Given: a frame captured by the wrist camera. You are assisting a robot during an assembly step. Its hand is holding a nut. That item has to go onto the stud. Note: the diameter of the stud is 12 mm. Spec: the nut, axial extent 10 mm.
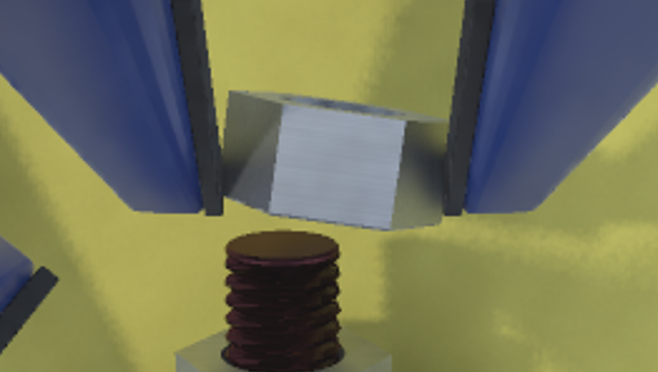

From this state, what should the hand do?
Tilt the nut's back end 8 degrees to the left and 6 degrees toward the viewer, pivoting on its leading end. Move the nut 4.6 mm to the left and 3.2 mm away from the viewer. Then guide it straight on.

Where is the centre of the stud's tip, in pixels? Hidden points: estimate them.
(282, 243)

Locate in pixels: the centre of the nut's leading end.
(328, 210)

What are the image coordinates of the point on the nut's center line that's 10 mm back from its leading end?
(342, 108)

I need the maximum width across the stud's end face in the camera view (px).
114 px

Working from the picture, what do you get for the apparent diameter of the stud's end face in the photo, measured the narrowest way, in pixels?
29 px

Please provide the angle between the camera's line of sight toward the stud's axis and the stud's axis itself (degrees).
75 degrees

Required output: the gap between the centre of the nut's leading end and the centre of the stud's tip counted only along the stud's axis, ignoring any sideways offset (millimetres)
4.2 mm

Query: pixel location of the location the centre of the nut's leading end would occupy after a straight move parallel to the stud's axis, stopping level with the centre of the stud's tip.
(328, 251)

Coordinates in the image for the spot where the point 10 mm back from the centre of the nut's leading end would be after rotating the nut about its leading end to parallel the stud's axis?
(328, 108)
